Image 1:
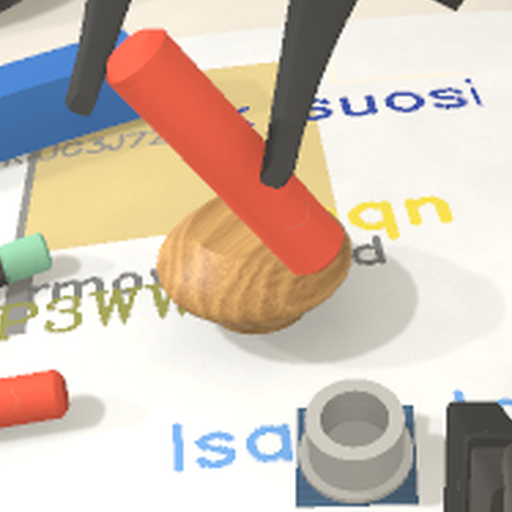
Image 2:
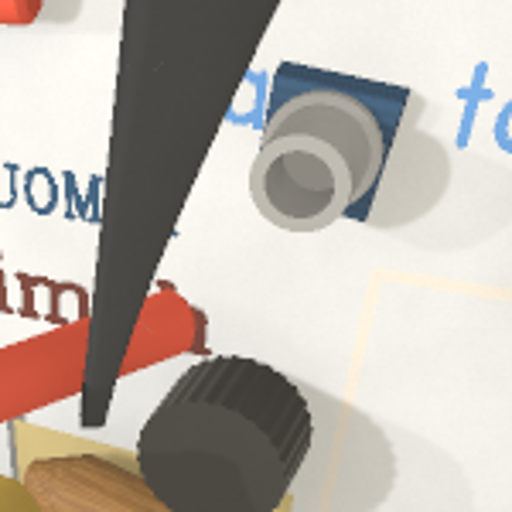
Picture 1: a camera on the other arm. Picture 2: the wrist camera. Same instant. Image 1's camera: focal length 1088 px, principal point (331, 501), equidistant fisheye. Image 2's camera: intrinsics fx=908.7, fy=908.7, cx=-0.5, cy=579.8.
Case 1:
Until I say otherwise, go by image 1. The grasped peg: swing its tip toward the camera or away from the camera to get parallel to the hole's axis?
Away

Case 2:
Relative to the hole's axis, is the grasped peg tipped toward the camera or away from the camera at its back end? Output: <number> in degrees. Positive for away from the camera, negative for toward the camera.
6

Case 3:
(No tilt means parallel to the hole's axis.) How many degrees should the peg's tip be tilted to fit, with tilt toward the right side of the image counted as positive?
-31°

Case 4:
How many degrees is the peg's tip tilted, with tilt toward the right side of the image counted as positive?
31°

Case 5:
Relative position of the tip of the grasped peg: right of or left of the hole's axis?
Left

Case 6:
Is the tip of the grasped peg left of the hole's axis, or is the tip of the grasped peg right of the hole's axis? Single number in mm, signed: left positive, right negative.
4.3

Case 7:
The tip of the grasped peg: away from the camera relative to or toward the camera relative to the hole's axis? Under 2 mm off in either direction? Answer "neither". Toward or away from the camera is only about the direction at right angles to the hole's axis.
neither
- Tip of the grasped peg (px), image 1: (321, 255)
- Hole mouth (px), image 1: (354, 418)
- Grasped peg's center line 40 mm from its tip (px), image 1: (168, 91)
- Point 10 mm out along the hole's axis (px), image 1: (353, 388)
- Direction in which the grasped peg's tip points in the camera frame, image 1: [0.56, 0.48, 0.68]
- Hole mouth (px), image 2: (298, 185)
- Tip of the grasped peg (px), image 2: (181, 318)
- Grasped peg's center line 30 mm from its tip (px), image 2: (31, 374)
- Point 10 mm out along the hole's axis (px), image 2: (280, 213)
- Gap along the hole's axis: 46.6 mm
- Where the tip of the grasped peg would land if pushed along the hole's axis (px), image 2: (277, 177)
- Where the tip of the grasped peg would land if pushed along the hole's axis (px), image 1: (332, 416)

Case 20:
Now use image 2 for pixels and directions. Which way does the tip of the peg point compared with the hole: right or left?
Right
